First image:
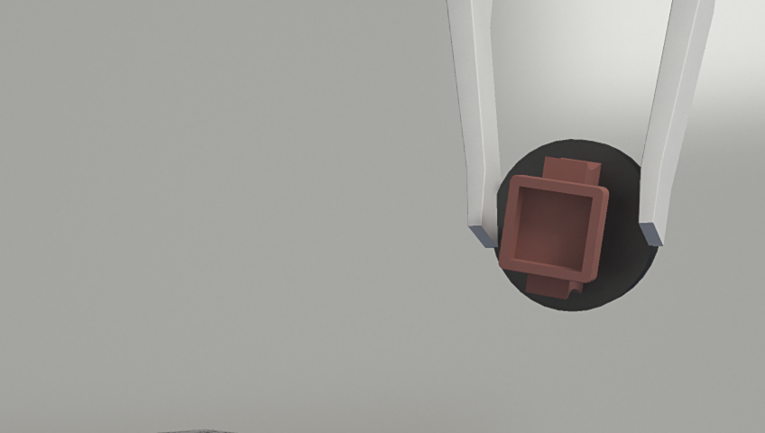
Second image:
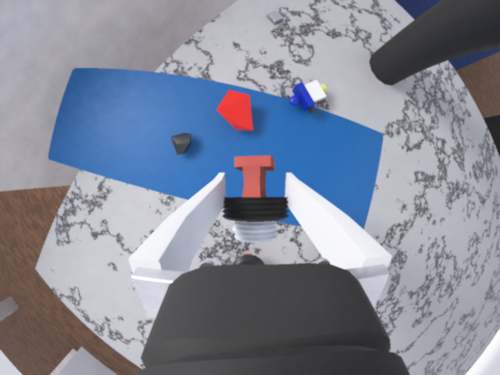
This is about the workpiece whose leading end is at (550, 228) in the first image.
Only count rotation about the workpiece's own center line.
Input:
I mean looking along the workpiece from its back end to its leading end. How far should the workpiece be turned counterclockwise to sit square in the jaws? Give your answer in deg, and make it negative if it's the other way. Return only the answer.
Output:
-10

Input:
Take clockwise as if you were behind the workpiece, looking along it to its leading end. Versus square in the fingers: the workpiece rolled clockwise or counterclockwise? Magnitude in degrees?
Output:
10° counterclockwise

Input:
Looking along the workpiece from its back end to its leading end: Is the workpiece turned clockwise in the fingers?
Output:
No

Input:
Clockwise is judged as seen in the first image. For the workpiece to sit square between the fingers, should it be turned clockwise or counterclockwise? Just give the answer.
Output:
Counterclockwise
